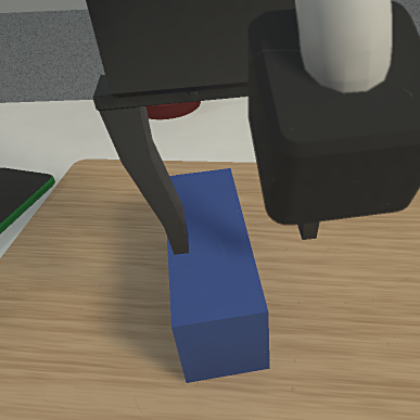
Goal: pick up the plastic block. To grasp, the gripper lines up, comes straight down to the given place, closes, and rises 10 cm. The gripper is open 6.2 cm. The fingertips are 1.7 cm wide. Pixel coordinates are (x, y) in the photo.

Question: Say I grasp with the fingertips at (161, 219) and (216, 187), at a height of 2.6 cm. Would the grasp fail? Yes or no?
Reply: Yes
